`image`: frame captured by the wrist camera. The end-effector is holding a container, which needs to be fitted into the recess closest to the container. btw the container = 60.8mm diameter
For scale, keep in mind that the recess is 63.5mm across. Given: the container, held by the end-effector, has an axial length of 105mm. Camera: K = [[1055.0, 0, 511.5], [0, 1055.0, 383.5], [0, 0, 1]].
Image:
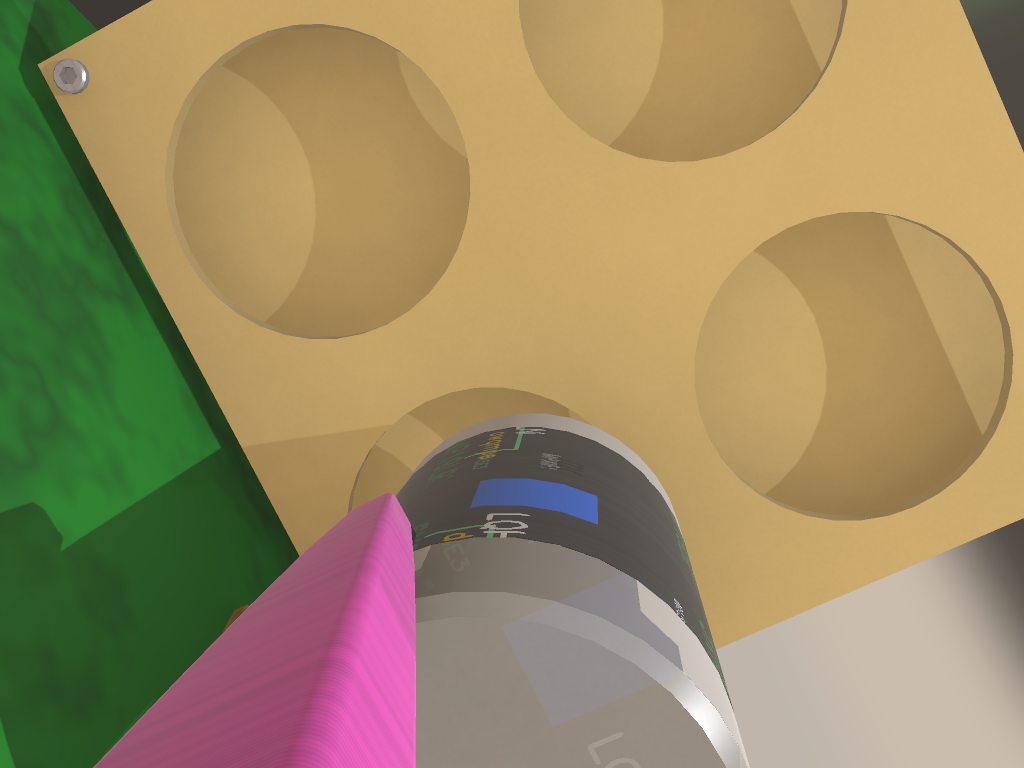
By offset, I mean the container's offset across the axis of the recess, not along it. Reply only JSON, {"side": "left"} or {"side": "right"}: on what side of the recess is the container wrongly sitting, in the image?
{"side": "right"}
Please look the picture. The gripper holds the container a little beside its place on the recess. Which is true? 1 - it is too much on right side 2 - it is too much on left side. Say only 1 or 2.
1
